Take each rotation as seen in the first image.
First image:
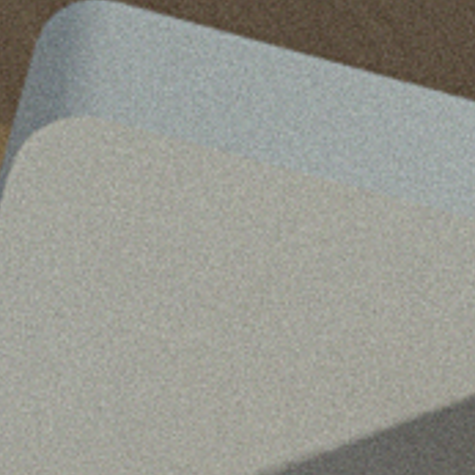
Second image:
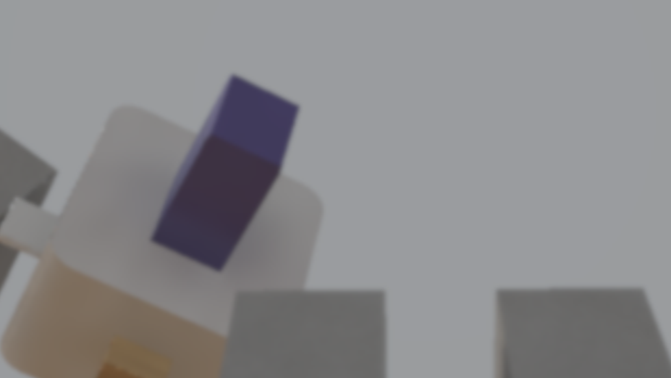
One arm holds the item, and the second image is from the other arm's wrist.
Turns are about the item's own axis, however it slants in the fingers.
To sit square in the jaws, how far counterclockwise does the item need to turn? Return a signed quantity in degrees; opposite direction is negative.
17
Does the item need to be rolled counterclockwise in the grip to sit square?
Yes
